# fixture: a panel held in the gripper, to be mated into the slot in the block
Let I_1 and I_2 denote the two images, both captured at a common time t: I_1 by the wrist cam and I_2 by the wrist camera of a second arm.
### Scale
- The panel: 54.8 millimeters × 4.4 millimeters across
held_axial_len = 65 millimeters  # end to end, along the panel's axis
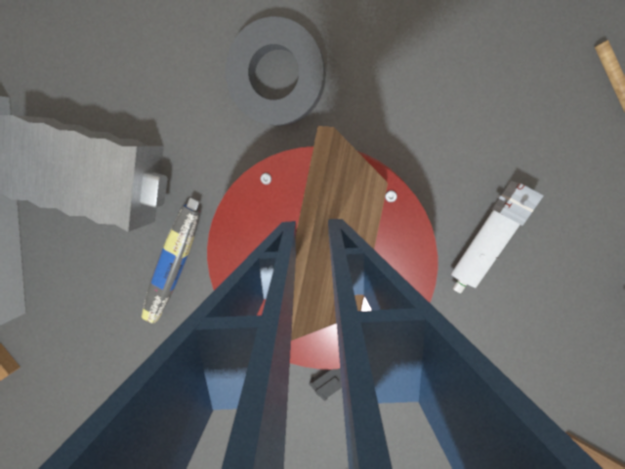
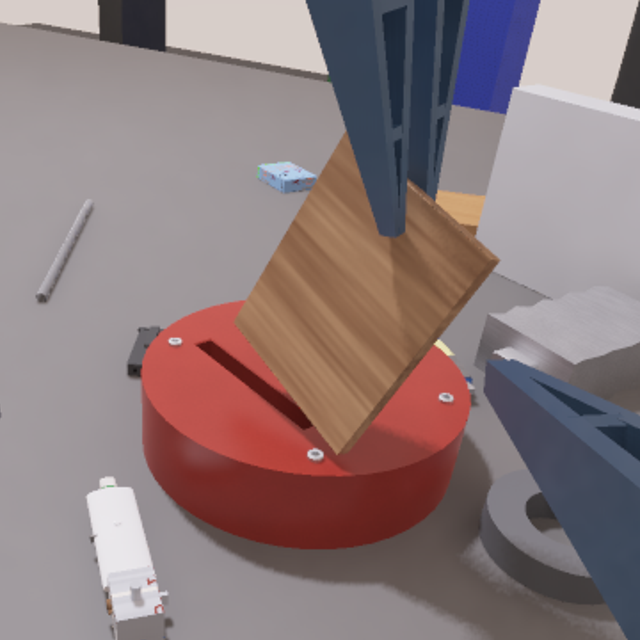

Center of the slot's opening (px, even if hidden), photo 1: (354, 281)
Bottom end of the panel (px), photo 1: (369, 247)
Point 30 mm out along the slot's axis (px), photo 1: (351, 309)
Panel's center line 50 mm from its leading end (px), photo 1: (325, 237)
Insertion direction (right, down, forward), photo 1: [0.15, -0.24, 0.96]
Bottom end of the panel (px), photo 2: (286, 384)
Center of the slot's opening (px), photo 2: (253, 380)
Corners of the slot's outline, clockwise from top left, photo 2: (195, 343), (211, 339), (320, 422), (303, 428)
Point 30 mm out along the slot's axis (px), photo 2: (260, 294)
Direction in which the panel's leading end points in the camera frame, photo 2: [-0.45, 0.71, 0.54]
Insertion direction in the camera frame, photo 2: [-0.06, 0.83, 0.56]
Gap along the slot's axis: 10 mm
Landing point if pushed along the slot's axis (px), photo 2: (283, 413)
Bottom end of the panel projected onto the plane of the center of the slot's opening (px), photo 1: (369, 241)
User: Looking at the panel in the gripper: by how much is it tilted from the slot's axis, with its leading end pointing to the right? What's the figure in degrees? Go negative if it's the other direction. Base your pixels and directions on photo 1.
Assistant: 15.6
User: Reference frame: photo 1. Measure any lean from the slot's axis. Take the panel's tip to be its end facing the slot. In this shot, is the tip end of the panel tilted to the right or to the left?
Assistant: It's tilted to the right.
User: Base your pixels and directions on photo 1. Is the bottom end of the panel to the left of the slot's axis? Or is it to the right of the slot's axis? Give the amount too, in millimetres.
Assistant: Right, 5 mm
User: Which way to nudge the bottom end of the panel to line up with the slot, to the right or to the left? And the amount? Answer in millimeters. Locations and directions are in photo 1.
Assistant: Left, 5 mm
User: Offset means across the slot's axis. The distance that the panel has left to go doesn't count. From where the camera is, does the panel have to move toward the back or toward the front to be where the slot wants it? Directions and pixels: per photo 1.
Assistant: back
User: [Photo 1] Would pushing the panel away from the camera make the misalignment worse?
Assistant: No
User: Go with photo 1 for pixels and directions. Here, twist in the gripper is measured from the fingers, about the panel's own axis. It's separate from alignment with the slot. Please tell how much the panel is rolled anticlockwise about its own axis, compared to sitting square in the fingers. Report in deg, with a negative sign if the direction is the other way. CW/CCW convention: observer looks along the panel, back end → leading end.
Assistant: -15.5
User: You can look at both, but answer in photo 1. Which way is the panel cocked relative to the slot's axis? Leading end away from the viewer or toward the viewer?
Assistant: Away
